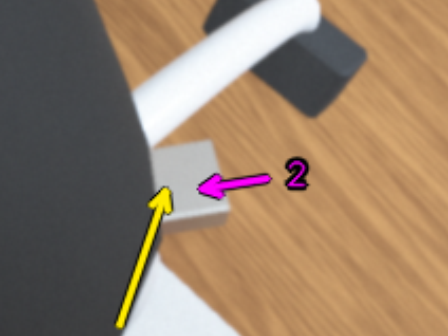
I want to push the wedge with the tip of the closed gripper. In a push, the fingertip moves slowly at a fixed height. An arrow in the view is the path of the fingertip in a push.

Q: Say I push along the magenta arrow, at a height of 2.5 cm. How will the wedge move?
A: It slides along with almost no turn.

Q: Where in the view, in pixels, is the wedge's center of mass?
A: (175, 196)

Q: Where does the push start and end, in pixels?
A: From (267, 178) to (202, 189)
